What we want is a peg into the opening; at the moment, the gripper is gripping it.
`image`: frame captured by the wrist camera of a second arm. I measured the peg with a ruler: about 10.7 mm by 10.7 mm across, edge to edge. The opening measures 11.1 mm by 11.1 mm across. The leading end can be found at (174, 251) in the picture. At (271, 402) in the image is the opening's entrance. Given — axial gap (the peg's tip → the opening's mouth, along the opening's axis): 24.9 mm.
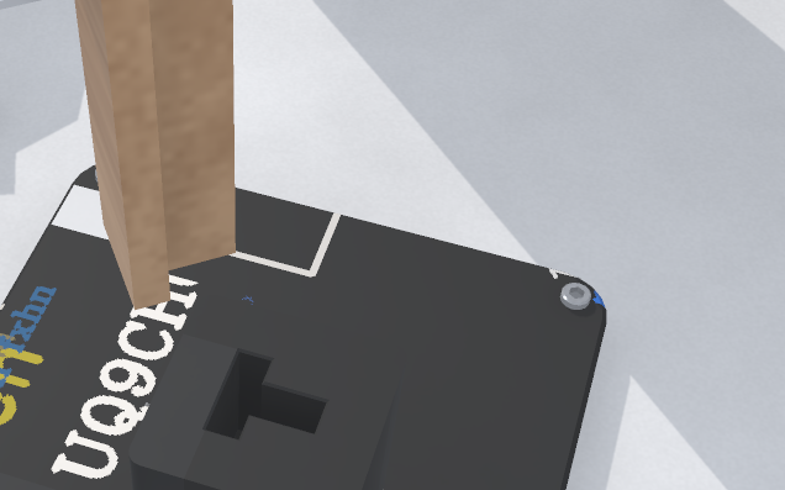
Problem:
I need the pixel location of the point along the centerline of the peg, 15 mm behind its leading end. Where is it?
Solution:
(166, 138)

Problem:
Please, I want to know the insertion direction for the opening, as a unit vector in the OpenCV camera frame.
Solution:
[-0.01, 0.60, 0.80]

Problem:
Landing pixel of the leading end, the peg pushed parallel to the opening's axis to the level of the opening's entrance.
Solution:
(179, 406)

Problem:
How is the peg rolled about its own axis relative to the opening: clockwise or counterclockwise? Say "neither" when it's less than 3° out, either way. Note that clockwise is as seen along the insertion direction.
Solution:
Counterclockwise

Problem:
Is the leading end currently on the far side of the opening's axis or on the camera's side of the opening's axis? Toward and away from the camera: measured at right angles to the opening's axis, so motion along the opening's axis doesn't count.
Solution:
Camera's side

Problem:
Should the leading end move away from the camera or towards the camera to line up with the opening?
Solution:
Away

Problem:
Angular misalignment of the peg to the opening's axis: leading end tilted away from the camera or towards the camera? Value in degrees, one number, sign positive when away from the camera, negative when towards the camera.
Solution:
2.5

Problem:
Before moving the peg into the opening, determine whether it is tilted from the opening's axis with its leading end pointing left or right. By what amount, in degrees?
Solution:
1.0° right
